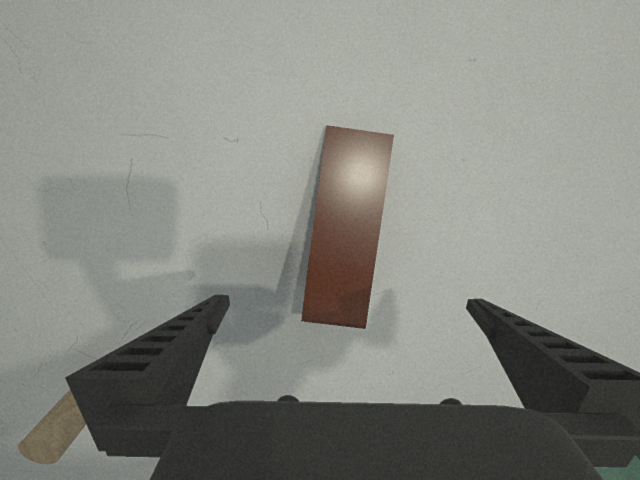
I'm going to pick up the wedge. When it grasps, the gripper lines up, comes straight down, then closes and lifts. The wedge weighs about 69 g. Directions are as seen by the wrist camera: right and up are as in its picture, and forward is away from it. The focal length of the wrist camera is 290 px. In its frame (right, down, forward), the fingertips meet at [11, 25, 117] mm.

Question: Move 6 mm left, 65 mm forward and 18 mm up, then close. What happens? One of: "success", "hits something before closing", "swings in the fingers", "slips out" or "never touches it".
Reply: success
